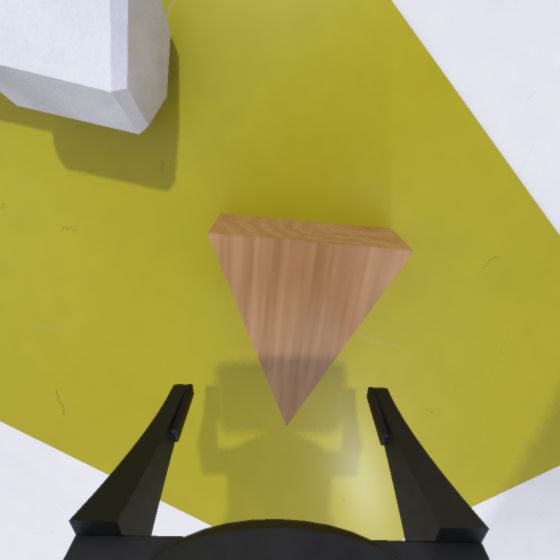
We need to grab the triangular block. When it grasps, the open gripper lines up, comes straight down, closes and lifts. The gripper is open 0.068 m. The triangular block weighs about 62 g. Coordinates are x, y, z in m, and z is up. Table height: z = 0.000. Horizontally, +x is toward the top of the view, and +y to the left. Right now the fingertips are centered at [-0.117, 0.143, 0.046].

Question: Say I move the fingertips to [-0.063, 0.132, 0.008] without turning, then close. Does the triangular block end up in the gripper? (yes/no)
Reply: no
